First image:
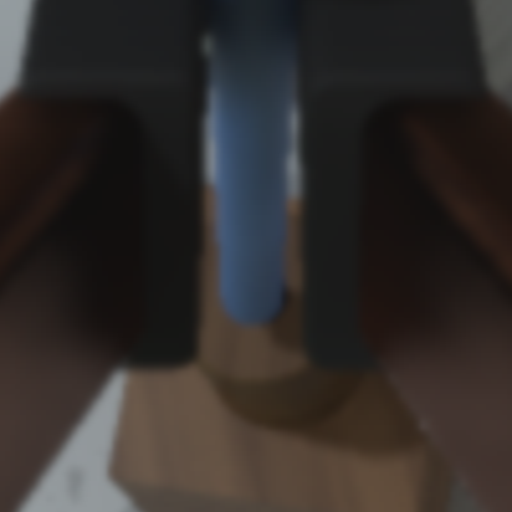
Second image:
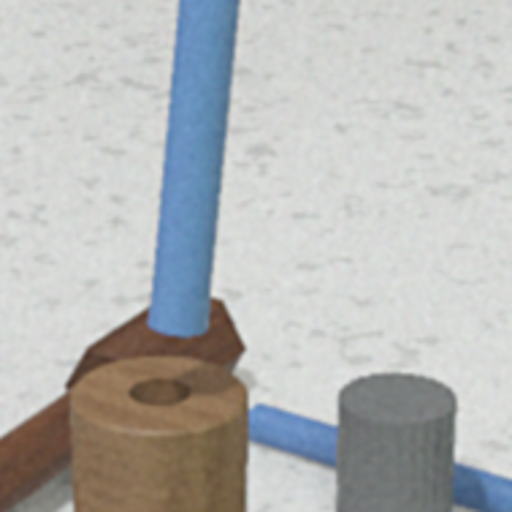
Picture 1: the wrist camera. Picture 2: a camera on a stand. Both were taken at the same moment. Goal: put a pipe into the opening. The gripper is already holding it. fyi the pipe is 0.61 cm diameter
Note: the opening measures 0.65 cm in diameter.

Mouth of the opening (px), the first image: (257, 294)
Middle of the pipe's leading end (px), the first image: (251, 295)
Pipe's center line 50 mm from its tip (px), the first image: (252, 184)
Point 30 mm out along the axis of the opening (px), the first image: (218, 220)
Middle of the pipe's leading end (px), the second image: (177, 325)
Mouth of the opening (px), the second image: (159, 392)
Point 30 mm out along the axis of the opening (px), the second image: (158, 115)
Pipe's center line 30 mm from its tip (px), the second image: (206, 35)
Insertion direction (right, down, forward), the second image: [0.01, 0.90, 0.43]
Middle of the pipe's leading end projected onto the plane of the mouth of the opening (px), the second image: (178, 394)
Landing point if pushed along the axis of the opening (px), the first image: (261, 312)
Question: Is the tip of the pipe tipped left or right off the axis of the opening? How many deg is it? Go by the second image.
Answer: Left, 5.5°
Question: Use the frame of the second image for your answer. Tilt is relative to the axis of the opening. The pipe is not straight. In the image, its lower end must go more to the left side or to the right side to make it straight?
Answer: right
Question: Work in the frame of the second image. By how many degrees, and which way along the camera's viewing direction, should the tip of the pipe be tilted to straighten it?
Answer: 5.3° away from the camera
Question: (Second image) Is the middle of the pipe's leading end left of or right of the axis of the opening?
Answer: Right
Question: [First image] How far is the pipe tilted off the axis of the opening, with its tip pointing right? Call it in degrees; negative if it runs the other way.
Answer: -7.1
